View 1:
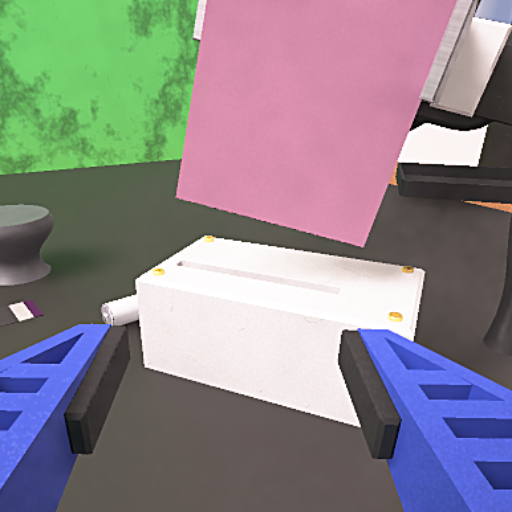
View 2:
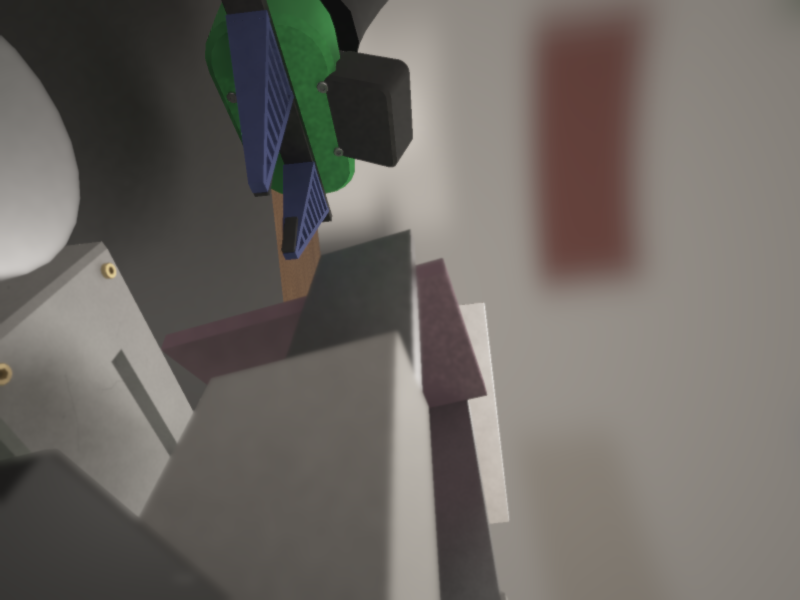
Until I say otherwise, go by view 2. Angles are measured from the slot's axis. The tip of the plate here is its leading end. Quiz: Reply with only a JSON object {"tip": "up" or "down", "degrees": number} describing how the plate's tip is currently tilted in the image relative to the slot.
{"tip": "down", "degrees": 6.4}

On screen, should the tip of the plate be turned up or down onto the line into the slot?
up

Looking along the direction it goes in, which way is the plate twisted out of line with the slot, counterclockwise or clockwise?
It's twisted 15.8° counterclockwise out of line.

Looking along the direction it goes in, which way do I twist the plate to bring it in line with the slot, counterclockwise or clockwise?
Twist it 15.8° clockwise.

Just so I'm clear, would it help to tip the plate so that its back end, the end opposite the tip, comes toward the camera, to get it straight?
No

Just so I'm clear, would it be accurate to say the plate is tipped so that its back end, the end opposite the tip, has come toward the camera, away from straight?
Yes

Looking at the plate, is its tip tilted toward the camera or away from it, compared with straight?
away

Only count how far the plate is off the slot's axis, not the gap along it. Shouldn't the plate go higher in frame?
No

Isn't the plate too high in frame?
Yes

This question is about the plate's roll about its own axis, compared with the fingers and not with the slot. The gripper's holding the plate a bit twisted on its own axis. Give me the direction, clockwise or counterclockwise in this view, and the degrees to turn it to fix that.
Clockwise, 15.8°

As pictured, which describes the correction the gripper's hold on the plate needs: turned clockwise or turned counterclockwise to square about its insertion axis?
It needs to be turned clockwise.

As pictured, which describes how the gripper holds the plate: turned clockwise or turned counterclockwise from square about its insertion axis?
It's held turned counterclockwise from square.
